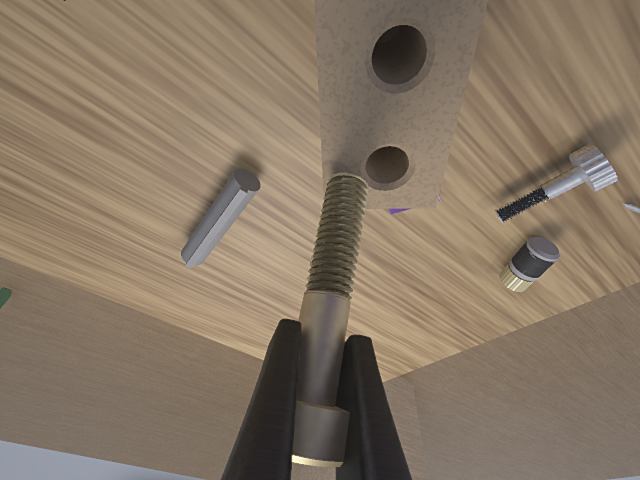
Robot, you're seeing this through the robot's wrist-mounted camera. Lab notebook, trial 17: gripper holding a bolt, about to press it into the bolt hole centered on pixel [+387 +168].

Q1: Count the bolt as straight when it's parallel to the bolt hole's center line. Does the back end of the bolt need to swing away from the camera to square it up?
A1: No

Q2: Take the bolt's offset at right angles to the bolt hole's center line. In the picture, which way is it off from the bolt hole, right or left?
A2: left

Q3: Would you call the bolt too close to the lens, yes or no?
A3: No

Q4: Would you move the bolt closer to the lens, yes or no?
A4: Yes

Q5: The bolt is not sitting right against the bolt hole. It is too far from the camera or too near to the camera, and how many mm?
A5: Too far from the camera, by 1.1 mm.

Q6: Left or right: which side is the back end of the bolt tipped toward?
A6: Left

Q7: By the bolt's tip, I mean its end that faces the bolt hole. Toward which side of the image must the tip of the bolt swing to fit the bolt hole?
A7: Left

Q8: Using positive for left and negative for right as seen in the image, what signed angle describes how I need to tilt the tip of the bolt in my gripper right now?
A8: 13°
